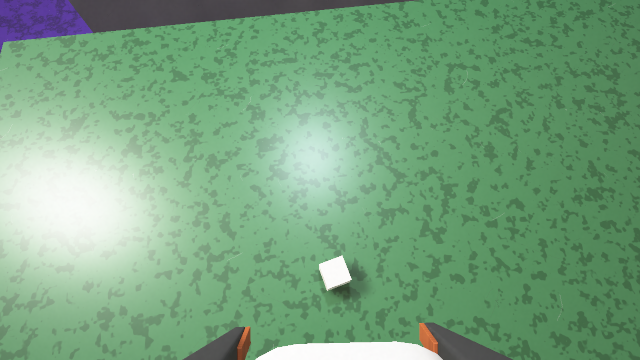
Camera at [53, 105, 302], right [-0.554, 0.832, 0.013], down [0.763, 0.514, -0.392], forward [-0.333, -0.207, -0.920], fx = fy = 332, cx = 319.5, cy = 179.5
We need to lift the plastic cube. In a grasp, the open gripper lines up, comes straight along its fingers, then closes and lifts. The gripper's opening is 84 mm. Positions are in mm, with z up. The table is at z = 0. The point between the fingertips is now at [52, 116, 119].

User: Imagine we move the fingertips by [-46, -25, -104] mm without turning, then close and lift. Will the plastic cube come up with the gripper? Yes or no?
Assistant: Yes
